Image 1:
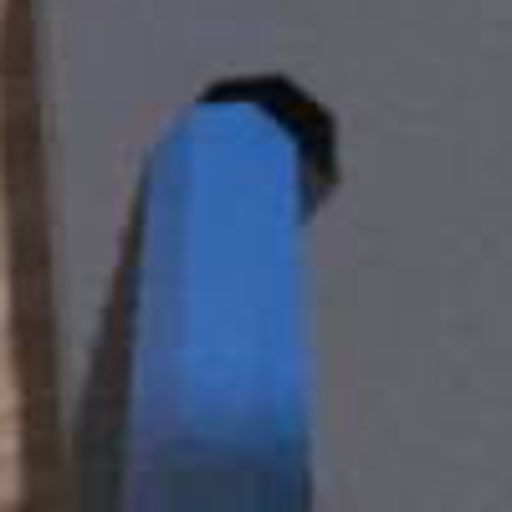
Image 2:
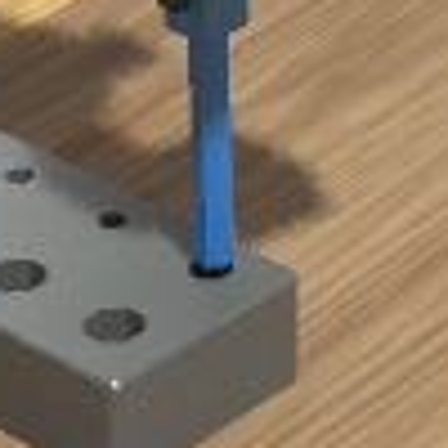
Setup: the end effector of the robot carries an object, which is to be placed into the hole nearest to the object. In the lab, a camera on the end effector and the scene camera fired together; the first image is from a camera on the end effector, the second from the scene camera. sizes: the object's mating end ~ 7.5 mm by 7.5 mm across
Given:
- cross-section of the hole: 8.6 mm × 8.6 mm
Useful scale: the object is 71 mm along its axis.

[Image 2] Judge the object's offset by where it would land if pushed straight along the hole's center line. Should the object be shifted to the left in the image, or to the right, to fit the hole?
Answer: It should be shifted to the left.
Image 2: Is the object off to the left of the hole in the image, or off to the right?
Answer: It's off to the right.
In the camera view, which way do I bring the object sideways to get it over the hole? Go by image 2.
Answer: To the left
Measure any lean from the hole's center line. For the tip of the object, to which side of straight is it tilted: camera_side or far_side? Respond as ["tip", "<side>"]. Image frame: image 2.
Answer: ["tip", "camera_side"]
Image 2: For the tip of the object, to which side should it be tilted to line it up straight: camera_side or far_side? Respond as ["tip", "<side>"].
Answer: ["tip", "far_side"]
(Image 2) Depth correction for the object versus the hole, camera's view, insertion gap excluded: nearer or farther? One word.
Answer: nearer
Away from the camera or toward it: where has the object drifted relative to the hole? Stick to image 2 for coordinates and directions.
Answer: Away from it
